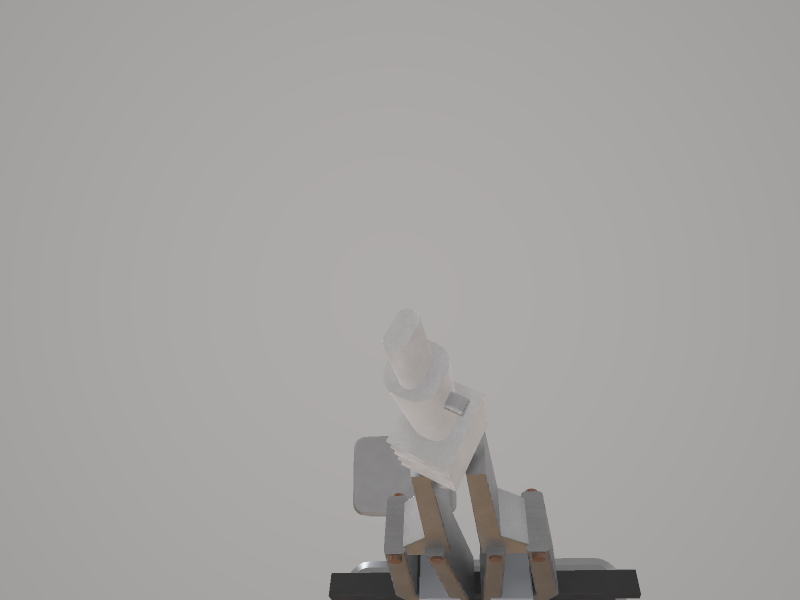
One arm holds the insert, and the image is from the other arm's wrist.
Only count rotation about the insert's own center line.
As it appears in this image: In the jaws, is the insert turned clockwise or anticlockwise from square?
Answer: Clockwise

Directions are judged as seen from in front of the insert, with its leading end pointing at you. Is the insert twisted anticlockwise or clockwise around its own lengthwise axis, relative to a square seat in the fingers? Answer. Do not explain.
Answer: Clockwise

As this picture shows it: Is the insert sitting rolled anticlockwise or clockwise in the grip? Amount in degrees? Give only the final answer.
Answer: 28° clockwise

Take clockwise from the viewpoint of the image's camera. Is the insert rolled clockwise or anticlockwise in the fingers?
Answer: Clockwise
